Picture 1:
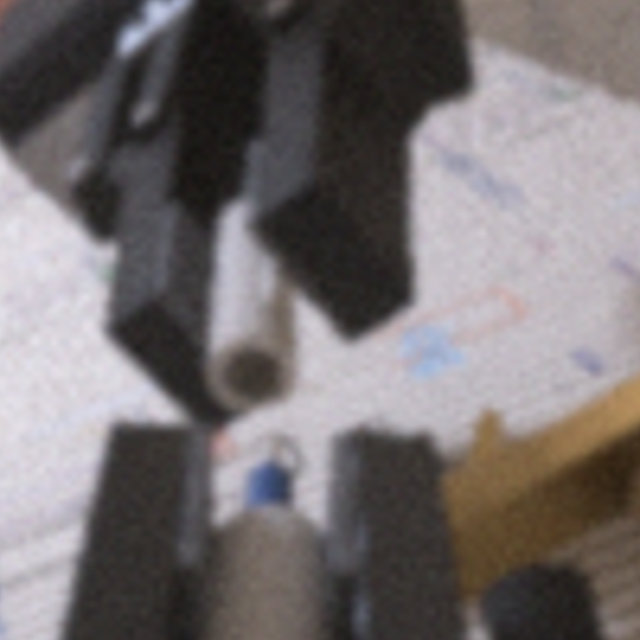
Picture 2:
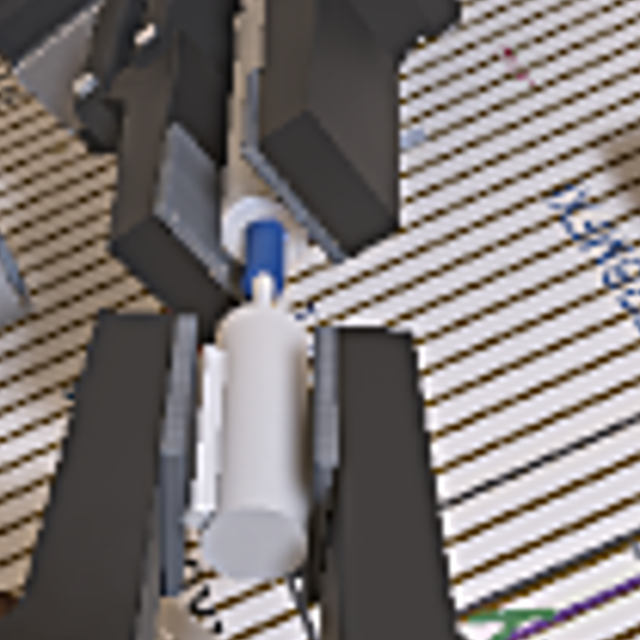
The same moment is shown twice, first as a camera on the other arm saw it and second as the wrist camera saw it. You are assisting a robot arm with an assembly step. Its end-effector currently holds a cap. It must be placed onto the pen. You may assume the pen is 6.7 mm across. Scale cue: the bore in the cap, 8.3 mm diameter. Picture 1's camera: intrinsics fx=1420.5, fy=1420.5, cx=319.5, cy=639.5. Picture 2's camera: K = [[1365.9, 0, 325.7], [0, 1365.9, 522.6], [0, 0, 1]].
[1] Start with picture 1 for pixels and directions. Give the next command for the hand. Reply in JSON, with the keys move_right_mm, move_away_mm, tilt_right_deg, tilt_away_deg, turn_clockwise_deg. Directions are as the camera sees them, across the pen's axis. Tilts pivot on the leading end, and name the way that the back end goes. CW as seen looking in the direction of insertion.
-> {"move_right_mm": 2.8, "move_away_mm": 3.0, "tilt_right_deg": 0, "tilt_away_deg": 0, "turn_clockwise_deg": 0}
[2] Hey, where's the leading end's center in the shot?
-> [253, 376]
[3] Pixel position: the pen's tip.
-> [271, 440]
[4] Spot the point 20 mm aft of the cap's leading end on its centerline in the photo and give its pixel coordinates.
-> [256, 296]
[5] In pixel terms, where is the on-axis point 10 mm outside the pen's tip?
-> [273, 396]
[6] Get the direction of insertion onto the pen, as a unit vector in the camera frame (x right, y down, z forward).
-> [0.01, 0.70, -0.71]
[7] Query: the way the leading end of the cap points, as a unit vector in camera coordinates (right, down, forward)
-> [0.01, 0.70, -0.71]
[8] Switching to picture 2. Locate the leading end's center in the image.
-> [262, 339]
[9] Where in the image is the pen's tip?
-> [261, 319]
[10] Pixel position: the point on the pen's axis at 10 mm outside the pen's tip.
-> [259, 363]
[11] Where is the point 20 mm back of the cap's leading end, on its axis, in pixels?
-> [258, 439]
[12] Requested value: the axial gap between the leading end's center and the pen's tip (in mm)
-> 10.1 mm
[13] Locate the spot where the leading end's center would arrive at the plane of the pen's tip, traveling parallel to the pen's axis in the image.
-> [264, 294]
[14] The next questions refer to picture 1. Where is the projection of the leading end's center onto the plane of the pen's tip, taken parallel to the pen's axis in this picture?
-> [251, 420]
